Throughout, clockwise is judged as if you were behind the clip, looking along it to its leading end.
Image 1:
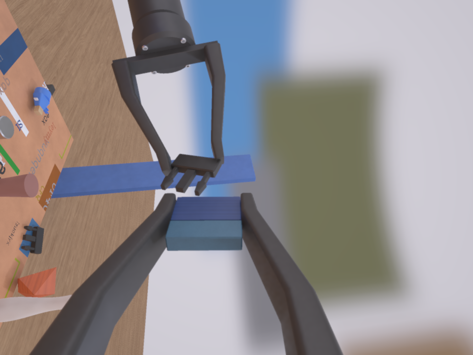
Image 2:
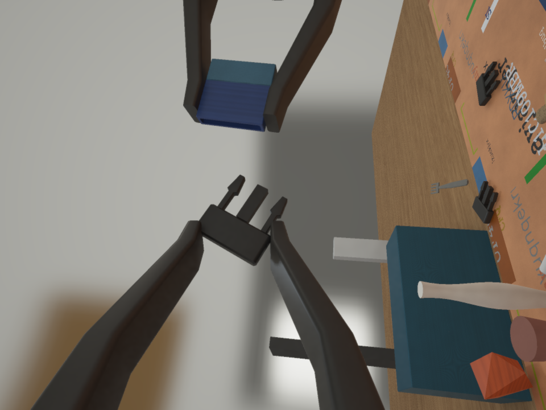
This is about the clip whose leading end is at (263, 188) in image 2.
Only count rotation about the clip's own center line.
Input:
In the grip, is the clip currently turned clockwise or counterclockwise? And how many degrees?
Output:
3.5° counterclockwise
